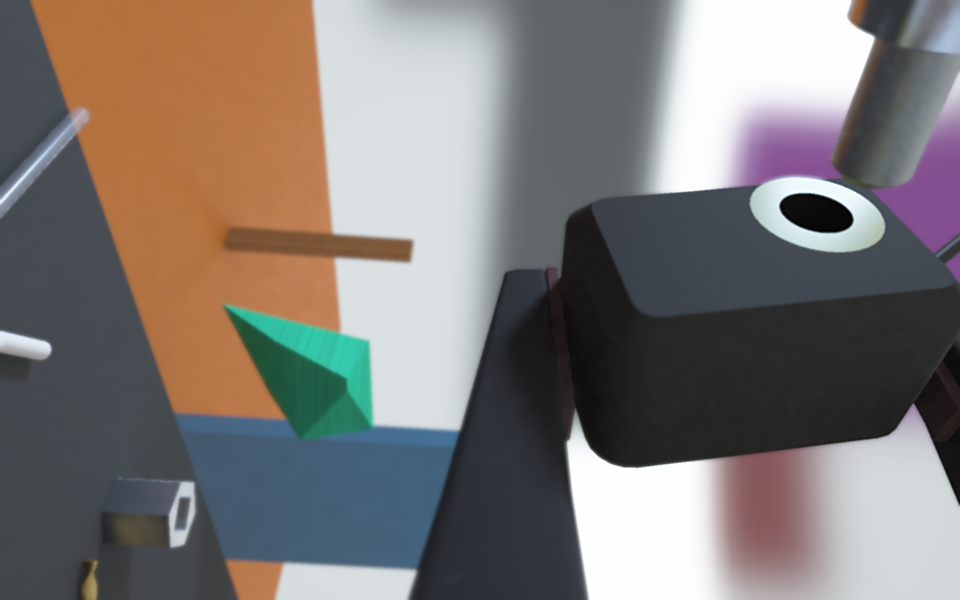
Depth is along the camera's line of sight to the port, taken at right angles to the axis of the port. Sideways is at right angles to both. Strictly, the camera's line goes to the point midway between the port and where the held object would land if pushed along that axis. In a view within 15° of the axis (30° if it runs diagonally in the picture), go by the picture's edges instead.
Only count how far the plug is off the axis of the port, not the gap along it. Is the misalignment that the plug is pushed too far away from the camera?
No
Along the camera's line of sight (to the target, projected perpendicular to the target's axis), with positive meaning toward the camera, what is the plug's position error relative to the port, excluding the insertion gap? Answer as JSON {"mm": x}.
{"mm": 4}
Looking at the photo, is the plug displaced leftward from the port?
No
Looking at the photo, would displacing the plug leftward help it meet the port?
Yes
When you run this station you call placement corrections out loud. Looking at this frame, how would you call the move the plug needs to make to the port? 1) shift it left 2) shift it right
1
